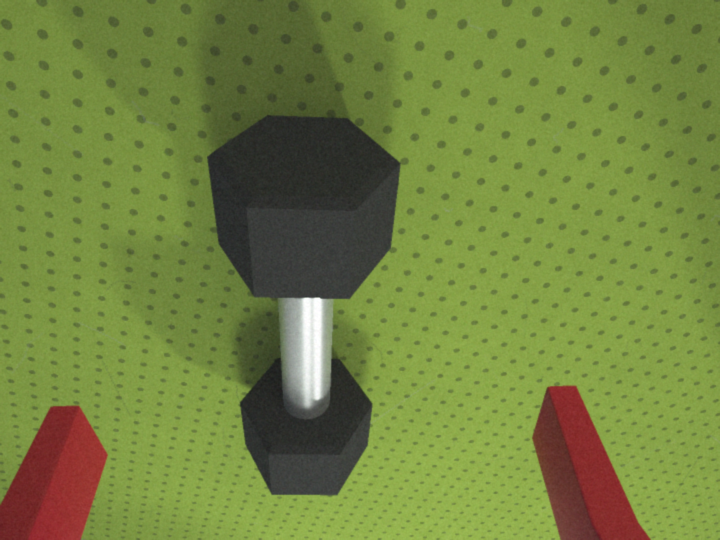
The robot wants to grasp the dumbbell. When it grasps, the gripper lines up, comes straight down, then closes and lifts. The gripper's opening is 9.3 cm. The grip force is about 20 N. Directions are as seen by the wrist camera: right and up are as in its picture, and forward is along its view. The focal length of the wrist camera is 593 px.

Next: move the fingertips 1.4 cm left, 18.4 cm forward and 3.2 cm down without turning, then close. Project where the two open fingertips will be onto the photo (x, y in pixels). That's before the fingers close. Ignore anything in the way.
(225, 397) and (404, 390)

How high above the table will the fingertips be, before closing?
2.8 cm

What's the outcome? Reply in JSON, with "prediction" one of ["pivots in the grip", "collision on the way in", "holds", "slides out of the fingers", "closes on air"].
{"prediction": "slides out of the fingers"}
